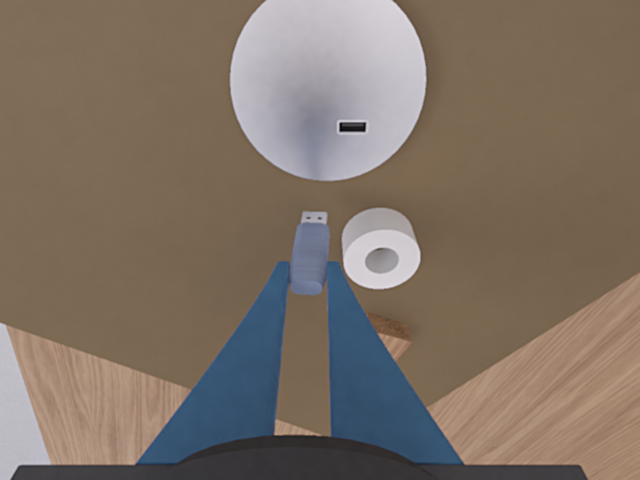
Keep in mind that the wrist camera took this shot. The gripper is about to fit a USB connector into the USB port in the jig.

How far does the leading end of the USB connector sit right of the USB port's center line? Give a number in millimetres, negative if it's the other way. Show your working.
Leading end at (315, 215), USB port at (352, 127)
Gap along the axis ≈ 13.5 mm
Pushed straight in, it lands at (315, 201)
Its miss has a component of 41.7 px left
Scale that way ≈ 2.07 px/mm
Offset = 41.7 / 2.07 = 20.1 mm
=> -20.1

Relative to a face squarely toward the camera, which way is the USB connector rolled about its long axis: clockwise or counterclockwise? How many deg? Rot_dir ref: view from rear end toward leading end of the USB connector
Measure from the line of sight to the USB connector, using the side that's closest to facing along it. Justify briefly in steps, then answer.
Across its leading end, its midline runs from (302, 215) to (327, 215)
Square to the camera, that would run from (302, 214) to (327, 217)
So it's rolled about 6° counterclockwise
=> 6 degrees counterclockwise

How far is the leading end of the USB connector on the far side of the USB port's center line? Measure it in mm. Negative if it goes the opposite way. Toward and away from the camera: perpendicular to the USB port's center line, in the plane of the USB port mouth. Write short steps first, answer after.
Leading end at (315, 215), USB port at (352, 127)
Gap along the axis ≈ 13.5 mm
Pushed straight in, it lands at (315, 201)
Its miss has a component of 71.1 px away from the camera
Scale that way ≈ 1.9 px/mm
Offset = 71.1 / 1.9 = 37.4 mm
=> 37.4

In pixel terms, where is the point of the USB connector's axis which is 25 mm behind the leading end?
(311, 246)

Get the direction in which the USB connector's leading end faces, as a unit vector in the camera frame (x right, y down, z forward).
[0.06, -0.60, 0.80]

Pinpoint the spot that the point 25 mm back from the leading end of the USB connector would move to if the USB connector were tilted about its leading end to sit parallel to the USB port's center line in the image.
(314, 246)
